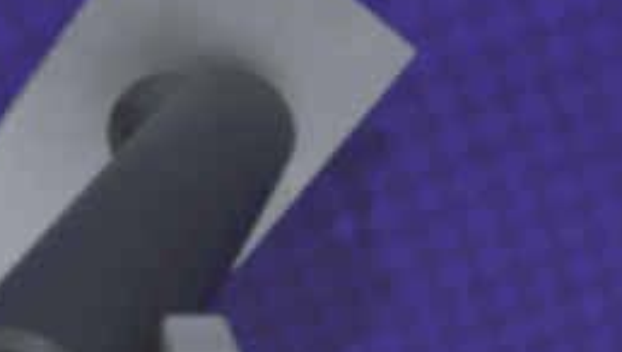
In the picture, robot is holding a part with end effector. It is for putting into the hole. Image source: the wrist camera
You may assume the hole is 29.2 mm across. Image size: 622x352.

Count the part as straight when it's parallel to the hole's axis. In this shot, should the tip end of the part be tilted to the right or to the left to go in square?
It should be tilted to the left.
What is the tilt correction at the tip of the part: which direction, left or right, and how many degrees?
Left, 17°
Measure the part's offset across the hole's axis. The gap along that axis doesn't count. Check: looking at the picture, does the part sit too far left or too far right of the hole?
Too far right
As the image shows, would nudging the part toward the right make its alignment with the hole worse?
Yes
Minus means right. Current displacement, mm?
-12.7 mm
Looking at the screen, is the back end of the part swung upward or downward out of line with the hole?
downward
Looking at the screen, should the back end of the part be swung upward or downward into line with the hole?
upward
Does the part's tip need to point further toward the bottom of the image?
Yes
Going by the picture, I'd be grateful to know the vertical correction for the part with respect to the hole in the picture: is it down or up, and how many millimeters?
Down, 4.2 mm
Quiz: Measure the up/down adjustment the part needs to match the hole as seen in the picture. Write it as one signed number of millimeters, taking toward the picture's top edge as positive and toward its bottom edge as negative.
-4.2 mm
